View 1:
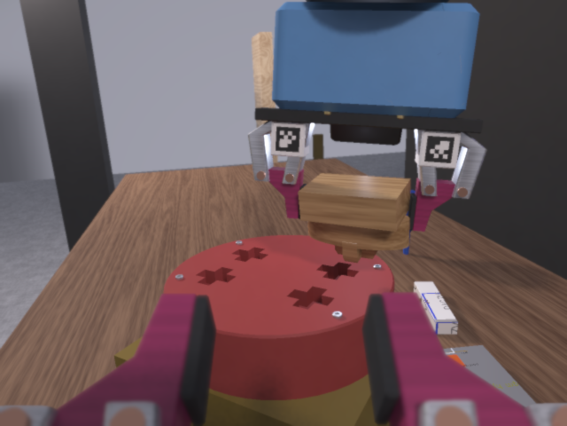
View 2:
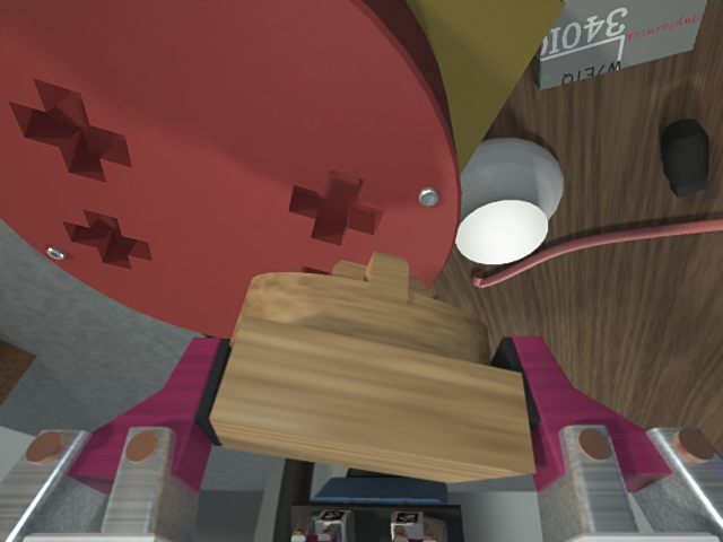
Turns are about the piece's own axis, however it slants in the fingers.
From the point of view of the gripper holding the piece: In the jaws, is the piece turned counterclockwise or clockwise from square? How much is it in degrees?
clockwise, 15.3°

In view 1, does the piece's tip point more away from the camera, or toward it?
away

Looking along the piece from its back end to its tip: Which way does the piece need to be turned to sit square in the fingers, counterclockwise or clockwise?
counterclockwise
